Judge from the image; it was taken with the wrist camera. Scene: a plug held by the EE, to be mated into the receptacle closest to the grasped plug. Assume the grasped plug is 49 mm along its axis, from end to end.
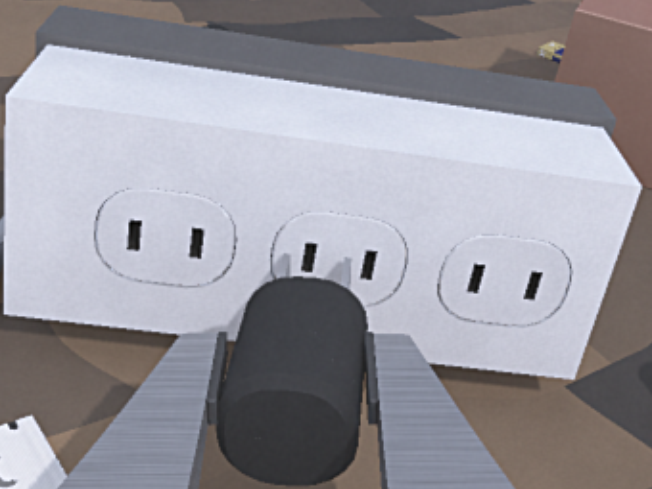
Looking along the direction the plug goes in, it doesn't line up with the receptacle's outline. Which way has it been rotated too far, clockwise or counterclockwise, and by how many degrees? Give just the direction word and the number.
counterclockwise 7.9
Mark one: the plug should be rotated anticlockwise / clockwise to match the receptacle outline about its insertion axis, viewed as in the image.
clockwise
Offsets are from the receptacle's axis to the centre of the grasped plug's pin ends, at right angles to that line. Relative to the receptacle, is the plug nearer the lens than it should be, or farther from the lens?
Farther
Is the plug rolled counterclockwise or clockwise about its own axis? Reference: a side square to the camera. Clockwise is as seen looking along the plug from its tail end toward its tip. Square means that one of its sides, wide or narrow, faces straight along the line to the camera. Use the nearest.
Counterclockwise
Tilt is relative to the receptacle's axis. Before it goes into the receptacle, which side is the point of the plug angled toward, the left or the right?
It's angled toward the right.
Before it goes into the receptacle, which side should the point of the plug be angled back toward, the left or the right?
It should be angled back toward the left.
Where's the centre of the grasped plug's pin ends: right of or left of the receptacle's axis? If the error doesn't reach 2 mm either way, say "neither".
Left
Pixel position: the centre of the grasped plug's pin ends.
[317, 267]
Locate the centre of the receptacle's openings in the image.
[339, 261]
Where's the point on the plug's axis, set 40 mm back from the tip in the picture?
[292, 401]
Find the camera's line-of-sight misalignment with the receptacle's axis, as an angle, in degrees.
33.6°
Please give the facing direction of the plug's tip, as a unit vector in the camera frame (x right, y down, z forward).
[0.05, -0.44, 0.90]
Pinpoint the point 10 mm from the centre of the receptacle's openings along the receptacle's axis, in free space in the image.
[339, 289]
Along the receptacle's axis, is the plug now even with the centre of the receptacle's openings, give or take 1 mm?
Yes
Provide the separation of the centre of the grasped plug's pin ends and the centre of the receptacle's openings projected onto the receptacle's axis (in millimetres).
1 mm
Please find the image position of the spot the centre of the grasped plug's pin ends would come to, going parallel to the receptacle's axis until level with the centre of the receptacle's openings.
[317, 264]
